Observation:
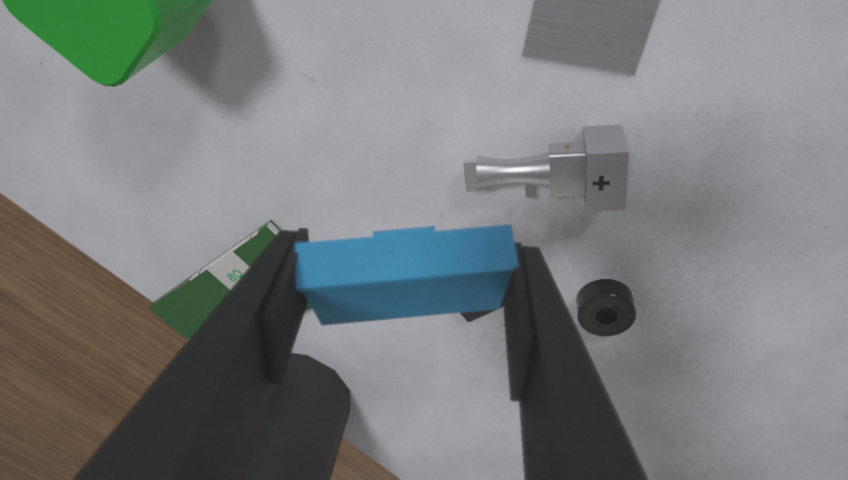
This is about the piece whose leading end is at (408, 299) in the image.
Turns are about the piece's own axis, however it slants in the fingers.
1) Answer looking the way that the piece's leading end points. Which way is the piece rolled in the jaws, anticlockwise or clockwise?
anticlockwise

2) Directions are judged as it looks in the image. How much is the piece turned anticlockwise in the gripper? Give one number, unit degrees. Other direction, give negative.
9.6

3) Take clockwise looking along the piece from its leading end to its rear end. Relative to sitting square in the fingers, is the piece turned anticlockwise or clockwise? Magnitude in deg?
clockwise, 9.6 degrees
